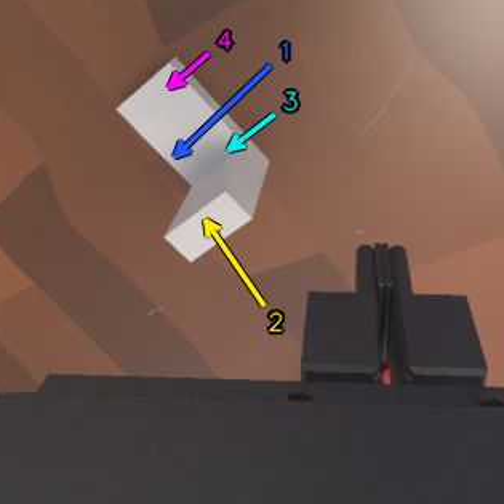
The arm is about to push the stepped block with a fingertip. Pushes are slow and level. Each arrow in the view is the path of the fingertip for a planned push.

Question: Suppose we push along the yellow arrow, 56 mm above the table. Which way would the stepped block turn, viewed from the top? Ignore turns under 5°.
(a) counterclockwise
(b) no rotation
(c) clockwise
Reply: b
